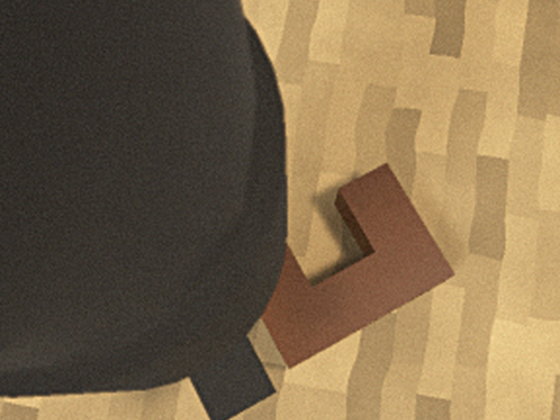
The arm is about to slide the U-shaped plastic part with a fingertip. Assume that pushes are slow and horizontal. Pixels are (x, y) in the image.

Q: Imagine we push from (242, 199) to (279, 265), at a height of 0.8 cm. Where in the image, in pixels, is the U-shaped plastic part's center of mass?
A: (341, 273)

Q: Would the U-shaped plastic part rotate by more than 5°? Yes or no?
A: Yes
